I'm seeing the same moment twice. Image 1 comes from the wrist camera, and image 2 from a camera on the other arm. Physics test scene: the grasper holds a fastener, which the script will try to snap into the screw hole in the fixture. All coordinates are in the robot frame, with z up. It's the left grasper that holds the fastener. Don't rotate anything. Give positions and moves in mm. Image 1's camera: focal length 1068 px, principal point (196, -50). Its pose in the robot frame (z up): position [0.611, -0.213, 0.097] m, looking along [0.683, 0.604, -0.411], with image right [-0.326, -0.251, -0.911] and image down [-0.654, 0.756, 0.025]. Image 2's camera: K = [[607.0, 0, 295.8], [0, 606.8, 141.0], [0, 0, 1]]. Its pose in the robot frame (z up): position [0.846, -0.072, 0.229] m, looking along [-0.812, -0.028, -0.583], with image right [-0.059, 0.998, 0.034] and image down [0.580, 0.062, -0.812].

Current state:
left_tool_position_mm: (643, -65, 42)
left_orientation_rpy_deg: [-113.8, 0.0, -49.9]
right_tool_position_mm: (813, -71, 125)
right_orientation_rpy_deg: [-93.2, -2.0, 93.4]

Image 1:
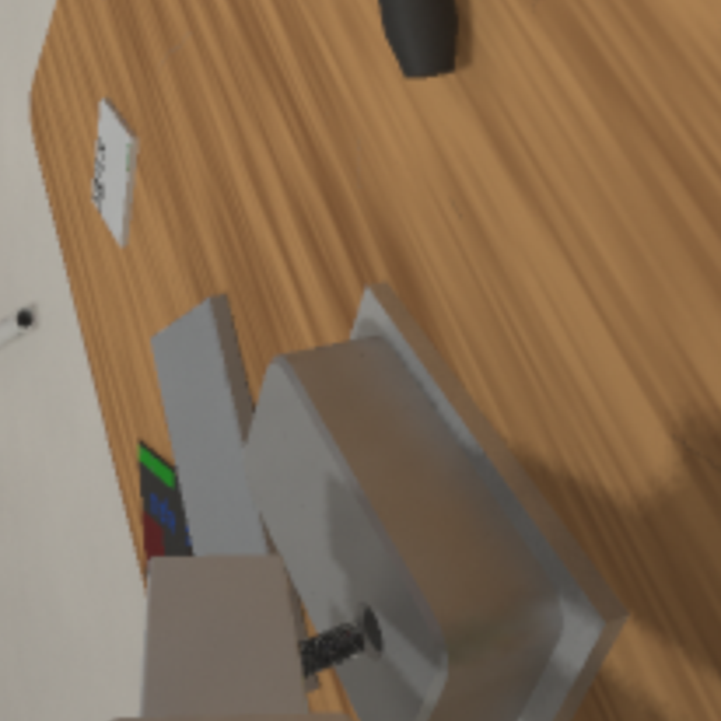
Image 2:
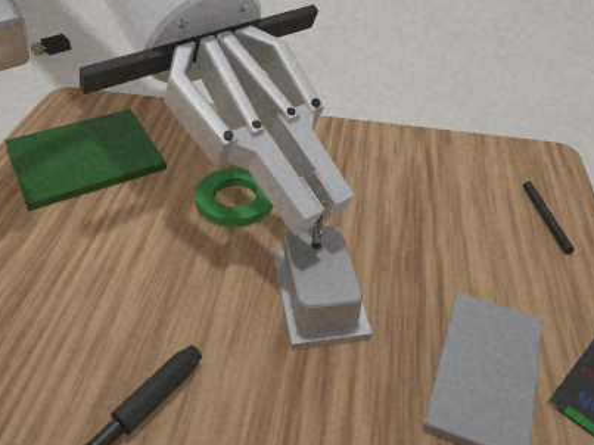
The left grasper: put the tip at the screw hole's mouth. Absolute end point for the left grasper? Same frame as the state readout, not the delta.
(643, -65, 40)
